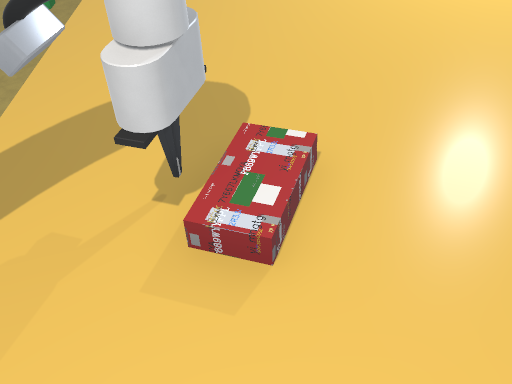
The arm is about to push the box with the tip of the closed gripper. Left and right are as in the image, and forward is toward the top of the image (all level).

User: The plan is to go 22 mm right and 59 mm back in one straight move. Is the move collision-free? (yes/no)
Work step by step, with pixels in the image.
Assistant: Path of the gripper's tip: (177, 175) to (200, 227)
Height above the table: 11 mm to 11 mm
After 49 mm, a finger hits the box at (192, 204).
Answer: no
